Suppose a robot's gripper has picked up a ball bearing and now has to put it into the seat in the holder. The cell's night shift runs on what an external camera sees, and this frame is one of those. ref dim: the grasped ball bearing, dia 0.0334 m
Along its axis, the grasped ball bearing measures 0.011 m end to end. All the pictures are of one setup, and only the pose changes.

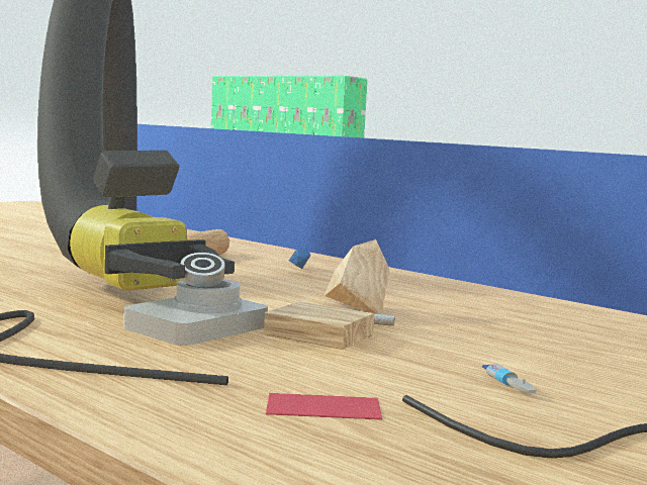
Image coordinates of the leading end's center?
(202, 275)

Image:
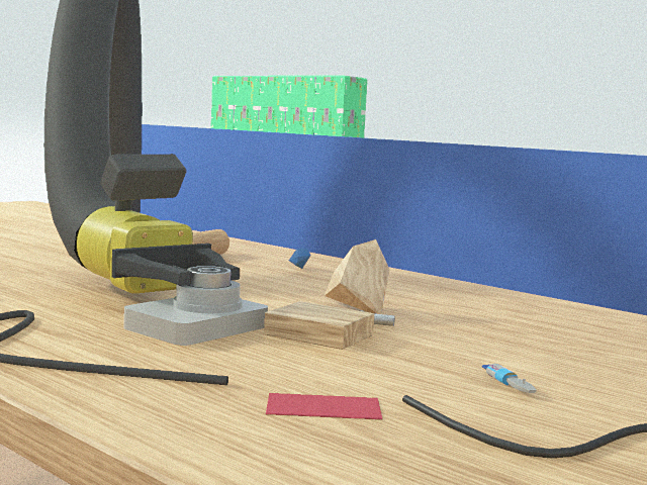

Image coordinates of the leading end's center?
(208, 283)

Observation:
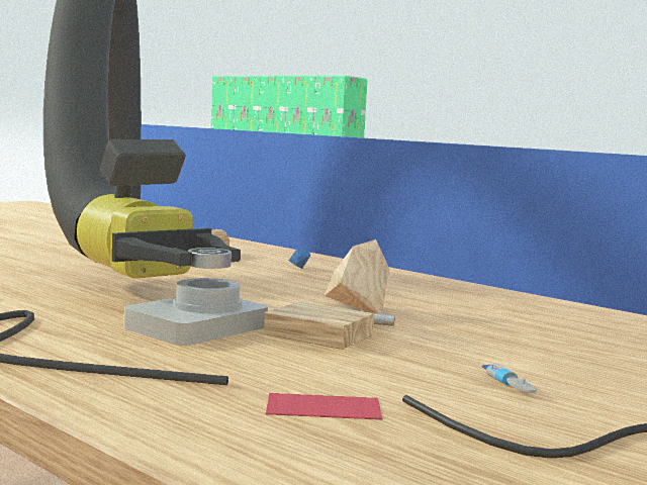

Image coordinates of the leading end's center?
(209, 265)

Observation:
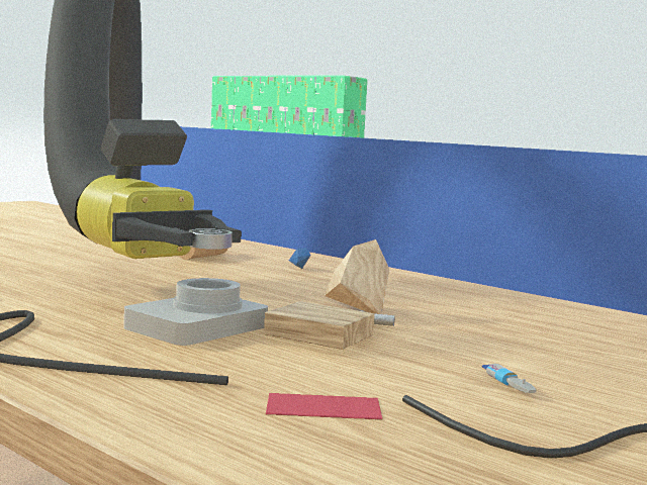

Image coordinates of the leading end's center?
(209, 245)

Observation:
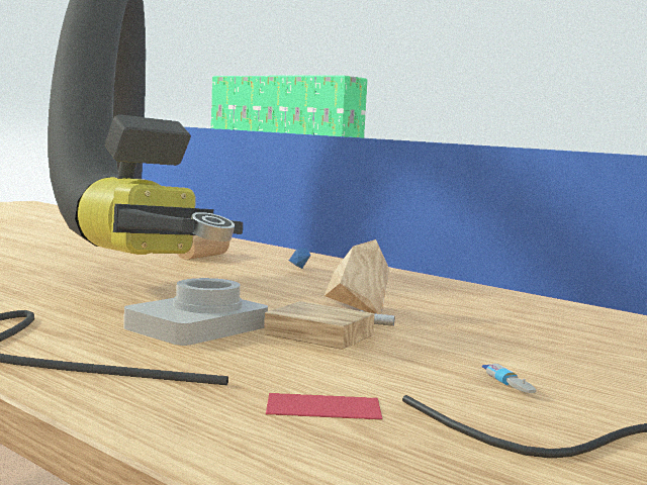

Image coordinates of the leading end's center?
(210, 233)

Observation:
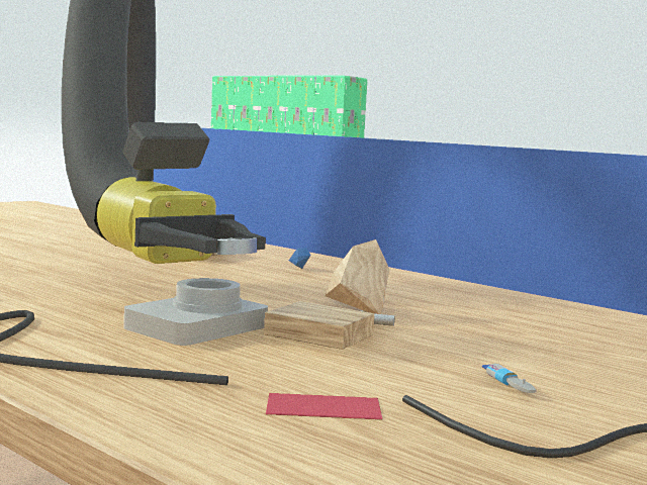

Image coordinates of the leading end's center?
(235, 253)

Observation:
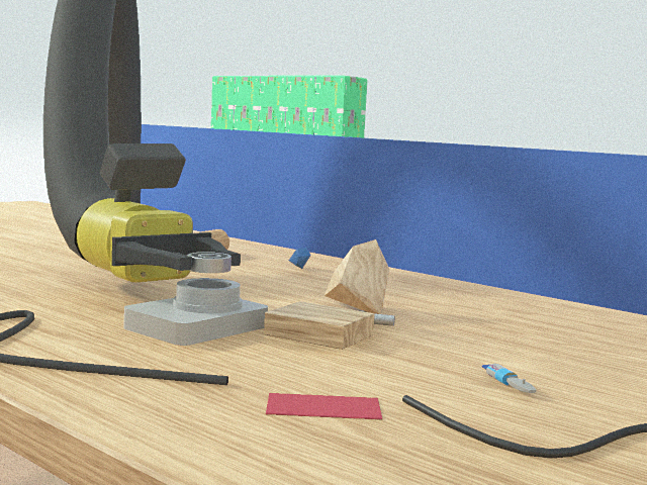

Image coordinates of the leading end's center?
(209, 269)
